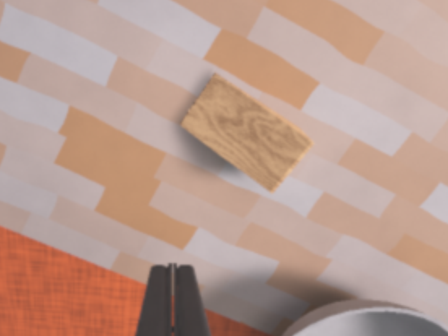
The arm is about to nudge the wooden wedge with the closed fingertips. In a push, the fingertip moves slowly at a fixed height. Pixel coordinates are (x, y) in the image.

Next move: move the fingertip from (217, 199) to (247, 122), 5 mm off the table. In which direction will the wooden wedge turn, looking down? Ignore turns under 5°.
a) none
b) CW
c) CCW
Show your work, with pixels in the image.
In the image, it goes mostly up.
The center of mass is at (254, 137).
The push's line passes left of the center of mass.
Pushing up, left of the center of mass, turns it clockwise.
Answer: b
